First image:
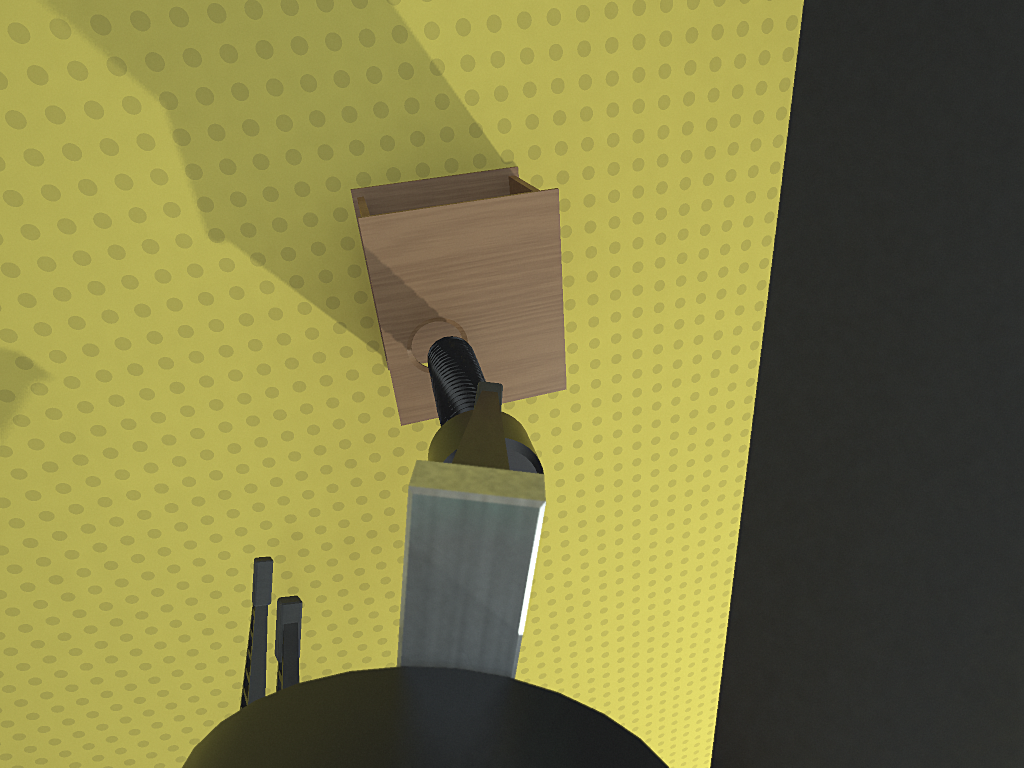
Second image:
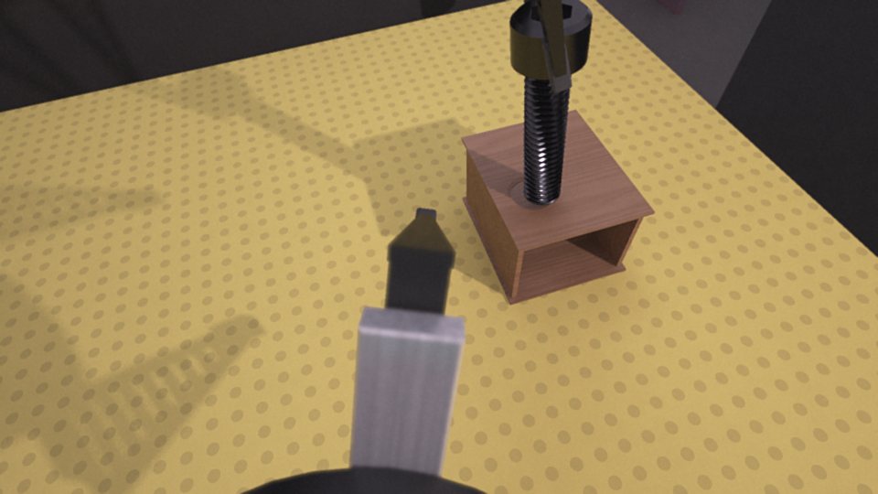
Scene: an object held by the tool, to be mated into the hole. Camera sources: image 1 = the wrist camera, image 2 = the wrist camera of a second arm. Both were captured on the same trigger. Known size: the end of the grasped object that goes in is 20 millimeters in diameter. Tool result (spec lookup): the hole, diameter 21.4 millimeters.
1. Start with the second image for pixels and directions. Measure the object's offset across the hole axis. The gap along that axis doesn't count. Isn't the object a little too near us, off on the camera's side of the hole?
Yes
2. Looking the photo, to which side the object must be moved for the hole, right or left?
Left
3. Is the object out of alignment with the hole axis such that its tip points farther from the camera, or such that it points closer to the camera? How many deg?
closer, 1°
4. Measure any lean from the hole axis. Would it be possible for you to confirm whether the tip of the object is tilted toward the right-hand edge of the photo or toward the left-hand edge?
It is tilted toward the right-hand edge.
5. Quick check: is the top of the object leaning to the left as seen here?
Yes.
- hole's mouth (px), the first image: (437, 346)
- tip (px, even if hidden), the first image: (450, 357)
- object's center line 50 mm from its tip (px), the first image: (467, 412)
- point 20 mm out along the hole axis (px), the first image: (446, 367)
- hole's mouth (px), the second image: (530, 192)
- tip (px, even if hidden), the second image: (541, 193)
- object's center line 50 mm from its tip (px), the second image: (545, 115)
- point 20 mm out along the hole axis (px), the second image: (534, 166)
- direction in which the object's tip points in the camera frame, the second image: [0.14, 0.62, 0.77]
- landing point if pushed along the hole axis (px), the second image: (541, 196)
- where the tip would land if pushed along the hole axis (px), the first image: (449, 354)
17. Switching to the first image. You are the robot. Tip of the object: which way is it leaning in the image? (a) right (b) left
a
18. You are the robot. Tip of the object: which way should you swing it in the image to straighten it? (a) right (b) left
b
